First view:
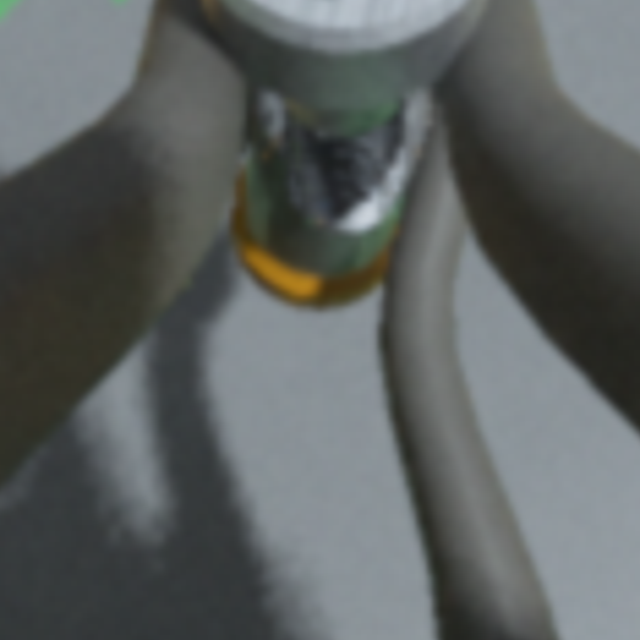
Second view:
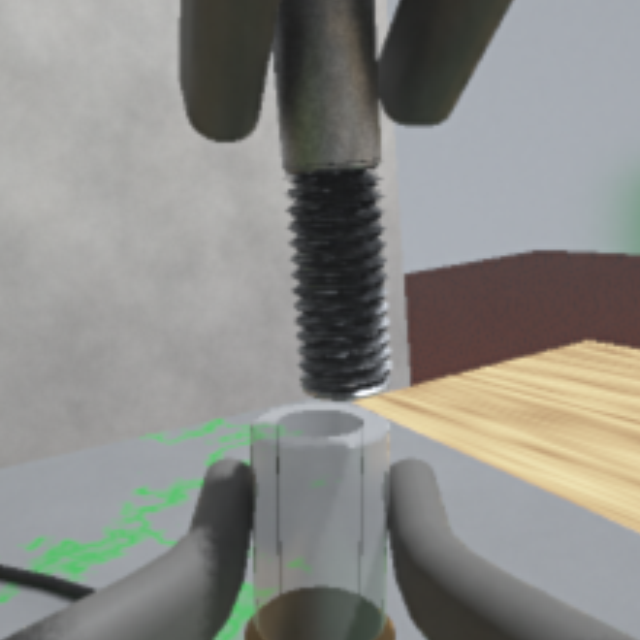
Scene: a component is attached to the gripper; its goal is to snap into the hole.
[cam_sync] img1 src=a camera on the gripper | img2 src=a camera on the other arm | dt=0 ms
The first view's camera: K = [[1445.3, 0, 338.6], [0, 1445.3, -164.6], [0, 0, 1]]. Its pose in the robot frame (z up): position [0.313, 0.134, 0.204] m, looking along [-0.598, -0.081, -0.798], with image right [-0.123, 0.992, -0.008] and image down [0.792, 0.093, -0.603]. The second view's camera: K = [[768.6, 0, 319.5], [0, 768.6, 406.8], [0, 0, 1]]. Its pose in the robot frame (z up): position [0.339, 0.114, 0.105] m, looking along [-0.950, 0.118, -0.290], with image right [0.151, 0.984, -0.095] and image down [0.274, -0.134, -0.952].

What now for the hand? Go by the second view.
Swing the component's tail end 4° right and 3° away from the camera, pivoting on its tip. Move the component 3 mm left and 12 mm away from the camera. Then slide it straight in.
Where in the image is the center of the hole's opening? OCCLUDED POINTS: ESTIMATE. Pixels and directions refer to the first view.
[342, 95]
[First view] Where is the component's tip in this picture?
[344, 182]
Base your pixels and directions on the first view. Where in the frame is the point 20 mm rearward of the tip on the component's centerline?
[344, 91]
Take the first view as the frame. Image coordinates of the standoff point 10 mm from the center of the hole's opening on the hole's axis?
[351, 49]
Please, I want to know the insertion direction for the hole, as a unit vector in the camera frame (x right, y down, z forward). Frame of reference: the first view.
[-0.08, 0.58, 0.81]
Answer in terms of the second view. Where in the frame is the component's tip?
[346, 386]
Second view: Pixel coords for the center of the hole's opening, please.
[320, 422]
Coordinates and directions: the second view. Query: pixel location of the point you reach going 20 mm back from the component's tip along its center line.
[334, 194]
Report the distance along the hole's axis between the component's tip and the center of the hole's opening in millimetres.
8 mm
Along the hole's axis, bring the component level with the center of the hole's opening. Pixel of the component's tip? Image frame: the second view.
[345, 456]
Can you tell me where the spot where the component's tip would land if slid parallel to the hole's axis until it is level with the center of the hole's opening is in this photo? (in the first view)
[337, 215]
